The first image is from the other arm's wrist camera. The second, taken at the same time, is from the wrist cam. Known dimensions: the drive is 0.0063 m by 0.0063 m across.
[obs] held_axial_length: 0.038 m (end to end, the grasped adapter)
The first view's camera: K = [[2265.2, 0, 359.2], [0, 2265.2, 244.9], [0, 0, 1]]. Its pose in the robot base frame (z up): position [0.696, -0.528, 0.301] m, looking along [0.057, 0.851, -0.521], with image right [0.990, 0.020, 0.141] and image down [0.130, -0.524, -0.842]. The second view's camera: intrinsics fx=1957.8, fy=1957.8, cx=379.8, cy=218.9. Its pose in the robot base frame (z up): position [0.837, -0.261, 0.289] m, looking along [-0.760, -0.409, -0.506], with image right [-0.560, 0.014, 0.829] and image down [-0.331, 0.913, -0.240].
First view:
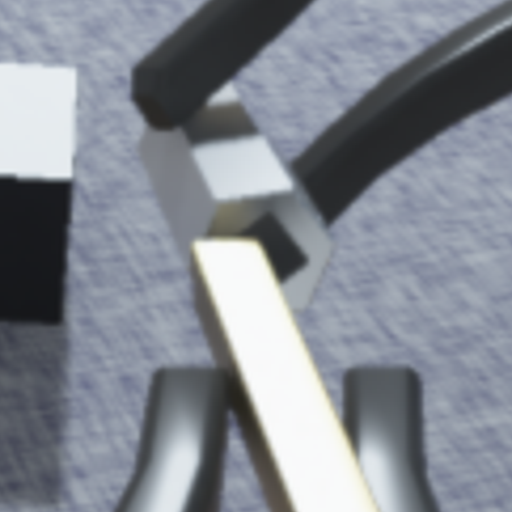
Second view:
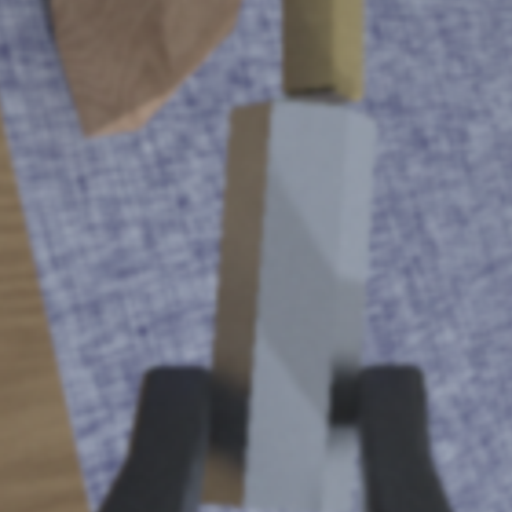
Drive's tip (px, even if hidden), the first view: (224, 270)
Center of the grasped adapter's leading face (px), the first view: (262, 257)
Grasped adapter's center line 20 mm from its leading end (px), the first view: (228, 191)
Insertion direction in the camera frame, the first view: [0.22, 0.40, -0.89]
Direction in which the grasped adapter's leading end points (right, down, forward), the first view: [0.21, 0.33, -0.92]
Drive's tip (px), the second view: (322, 99)
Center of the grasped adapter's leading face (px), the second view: (304, 111)
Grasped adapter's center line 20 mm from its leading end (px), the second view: (289, 315)
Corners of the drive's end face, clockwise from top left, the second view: (286, 97), (333, 91), (359, 101), (311, 106)
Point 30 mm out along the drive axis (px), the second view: (322, 401)
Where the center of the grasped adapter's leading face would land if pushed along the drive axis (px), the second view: (304, 91)
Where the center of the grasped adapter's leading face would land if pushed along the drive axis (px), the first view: (266, 266)
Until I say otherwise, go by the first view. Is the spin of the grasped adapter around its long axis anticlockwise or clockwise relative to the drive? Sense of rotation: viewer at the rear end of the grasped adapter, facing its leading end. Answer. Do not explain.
Clockwise
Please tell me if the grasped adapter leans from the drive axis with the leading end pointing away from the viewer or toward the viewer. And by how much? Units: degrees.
4° toward
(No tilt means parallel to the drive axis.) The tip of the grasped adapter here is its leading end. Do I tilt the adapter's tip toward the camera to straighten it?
No.
